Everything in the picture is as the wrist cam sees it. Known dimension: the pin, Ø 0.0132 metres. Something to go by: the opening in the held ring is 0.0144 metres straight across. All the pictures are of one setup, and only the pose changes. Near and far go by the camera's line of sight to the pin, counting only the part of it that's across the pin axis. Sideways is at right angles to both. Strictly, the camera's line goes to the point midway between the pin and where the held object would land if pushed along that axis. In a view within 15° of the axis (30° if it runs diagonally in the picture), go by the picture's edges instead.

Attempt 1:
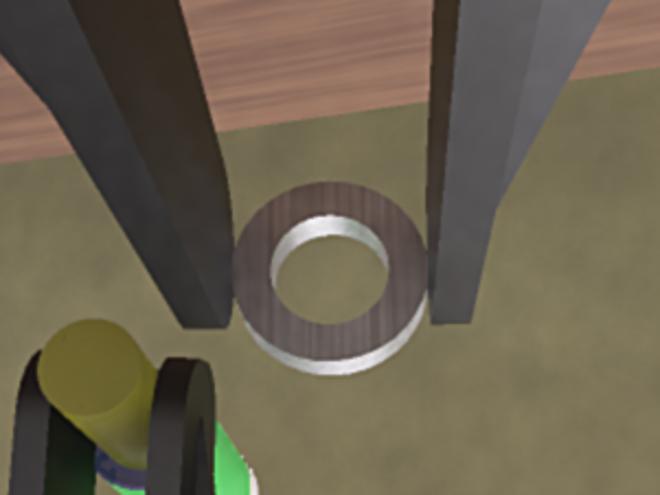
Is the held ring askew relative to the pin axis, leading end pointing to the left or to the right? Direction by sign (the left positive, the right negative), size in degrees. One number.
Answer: 2
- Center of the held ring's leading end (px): (332, 286)
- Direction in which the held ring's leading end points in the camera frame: [-0.01, 0.26, 0.97]

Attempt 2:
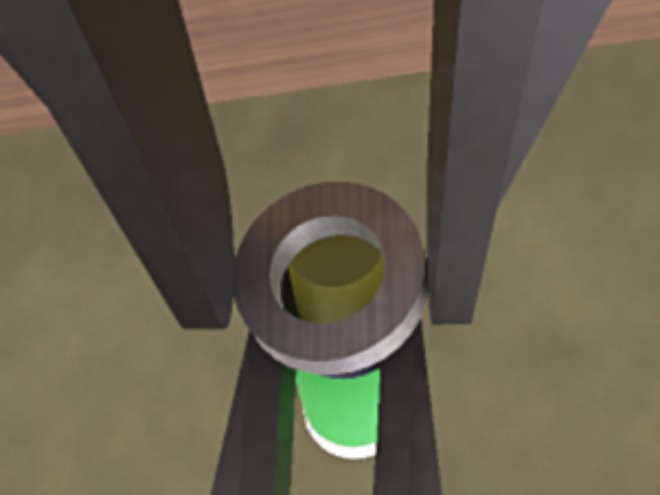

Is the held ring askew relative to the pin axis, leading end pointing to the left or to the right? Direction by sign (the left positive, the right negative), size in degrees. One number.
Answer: -9
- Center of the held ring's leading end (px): (335, 286)
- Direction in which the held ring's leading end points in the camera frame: [0.15, 0.27, 0.95]

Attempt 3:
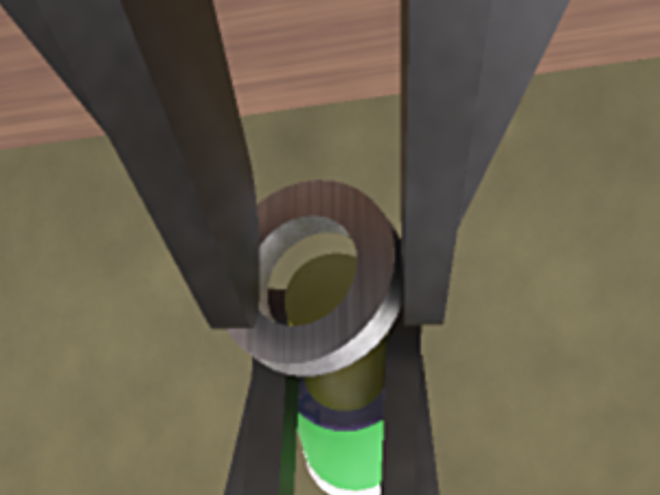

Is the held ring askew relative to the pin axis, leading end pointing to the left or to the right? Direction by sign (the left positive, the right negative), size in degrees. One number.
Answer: -20
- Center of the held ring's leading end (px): (318, 285)
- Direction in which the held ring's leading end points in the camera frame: [0.33, 0.23, 0.91]
